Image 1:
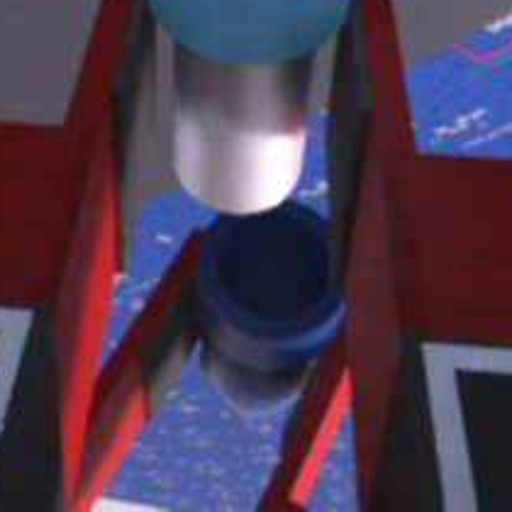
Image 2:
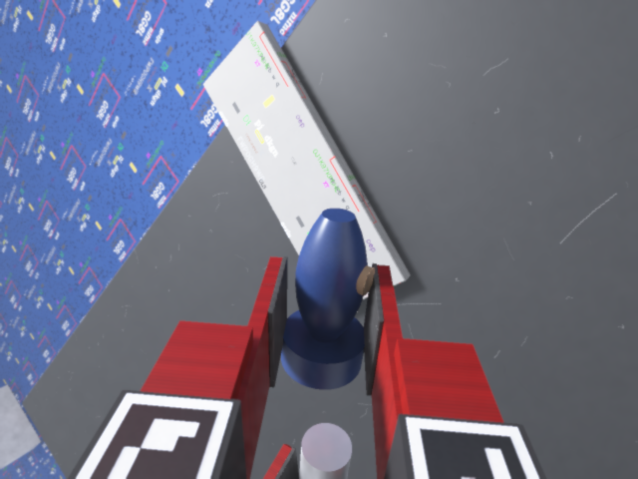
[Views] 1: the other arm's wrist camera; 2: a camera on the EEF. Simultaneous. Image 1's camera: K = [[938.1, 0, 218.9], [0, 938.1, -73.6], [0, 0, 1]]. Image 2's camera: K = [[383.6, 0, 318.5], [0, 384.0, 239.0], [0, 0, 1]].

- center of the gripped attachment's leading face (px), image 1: (273, 263)
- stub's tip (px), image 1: (237, 157)
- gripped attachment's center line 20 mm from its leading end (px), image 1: (263, 328)
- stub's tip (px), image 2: (326, 445)
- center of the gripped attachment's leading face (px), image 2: (321, 357)
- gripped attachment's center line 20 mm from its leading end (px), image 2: (328, 299)
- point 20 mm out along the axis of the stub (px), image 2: (332, 400)
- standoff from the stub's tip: 29.6 mm
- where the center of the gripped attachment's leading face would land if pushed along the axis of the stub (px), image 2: (314, 426)
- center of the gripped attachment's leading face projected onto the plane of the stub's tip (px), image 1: (289, 135)
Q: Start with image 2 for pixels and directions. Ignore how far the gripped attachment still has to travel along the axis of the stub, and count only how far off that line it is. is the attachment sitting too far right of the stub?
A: no
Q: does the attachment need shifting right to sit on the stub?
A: yes
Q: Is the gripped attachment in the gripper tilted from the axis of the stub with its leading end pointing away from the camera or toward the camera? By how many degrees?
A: 1 degree toward
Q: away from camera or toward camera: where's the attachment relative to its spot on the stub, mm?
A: away from camera, 5.8 mm
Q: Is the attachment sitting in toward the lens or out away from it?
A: out
